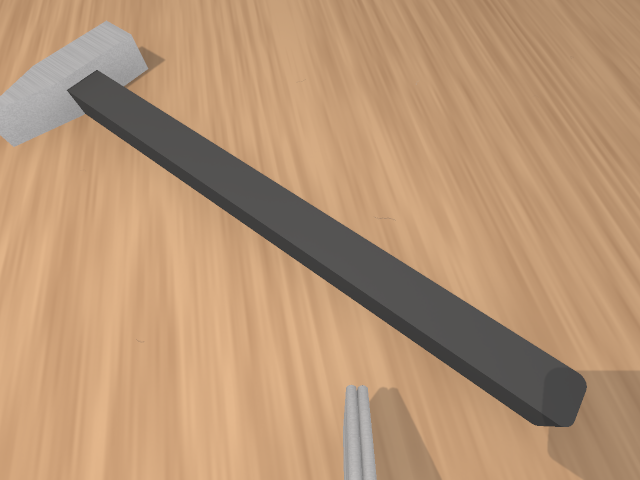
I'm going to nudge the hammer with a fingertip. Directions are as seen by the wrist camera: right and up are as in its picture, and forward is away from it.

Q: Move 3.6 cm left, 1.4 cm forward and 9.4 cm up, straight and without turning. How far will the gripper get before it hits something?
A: All the way
